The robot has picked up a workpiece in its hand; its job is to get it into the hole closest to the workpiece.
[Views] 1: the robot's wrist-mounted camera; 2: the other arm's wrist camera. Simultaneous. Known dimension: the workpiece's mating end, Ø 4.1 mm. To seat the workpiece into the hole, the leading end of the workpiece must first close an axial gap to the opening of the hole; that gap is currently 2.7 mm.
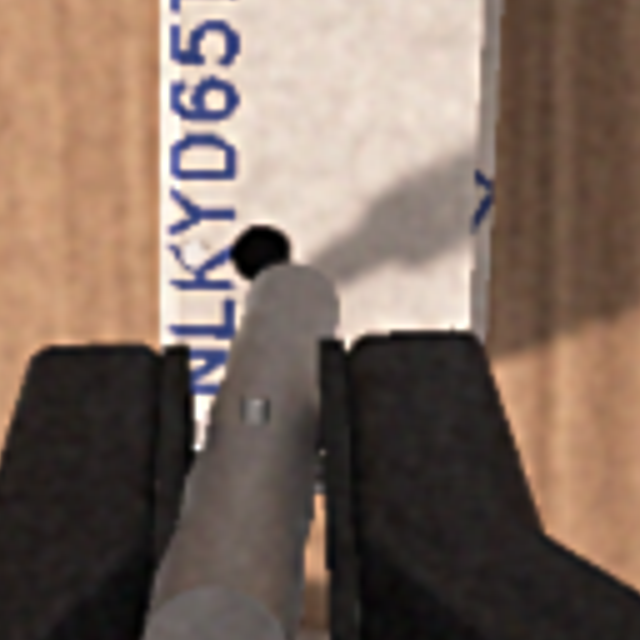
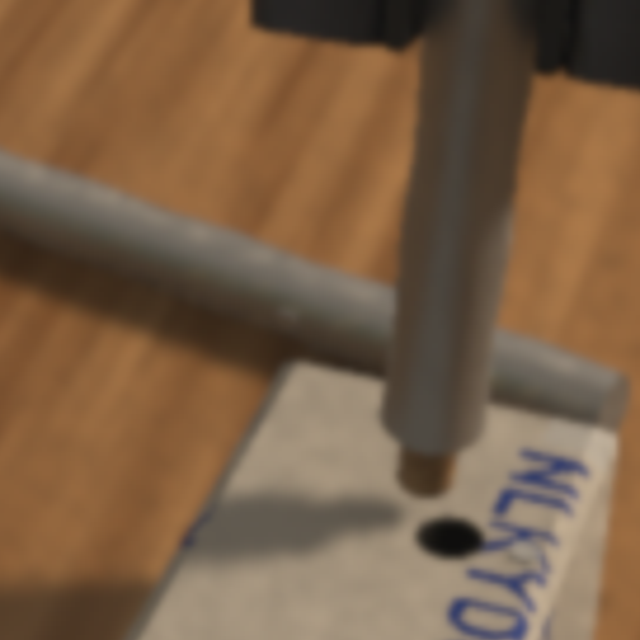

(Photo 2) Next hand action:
Swing the workpiece's rear end 5° away from the camera, pivoting on its tip. Shift the workpiece 2.1 mm right and 2.8 mm towards the camera. Then push it straight in.
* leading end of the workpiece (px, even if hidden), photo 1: [295, 293]
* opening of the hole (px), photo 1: [261, 254]
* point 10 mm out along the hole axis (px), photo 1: [260, 293]
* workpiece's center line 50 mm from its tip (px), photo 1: [252, 490]
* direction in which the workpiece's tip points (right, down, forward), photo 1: [0.11, -0.21, 0.97]
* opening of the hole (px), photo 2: [450, 537]
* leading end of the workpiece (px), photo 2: [424, 479]
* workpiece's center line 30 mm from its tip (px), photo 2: [468, 134]
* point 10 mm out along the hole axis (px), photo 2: [460, 422]
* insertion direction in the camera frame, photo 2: [-0.07, 0.83, 0.56]
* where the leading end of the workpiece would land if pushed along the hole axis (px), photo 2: [422, 510]
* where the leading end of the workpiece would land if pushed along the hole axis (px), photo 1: [295, 283]
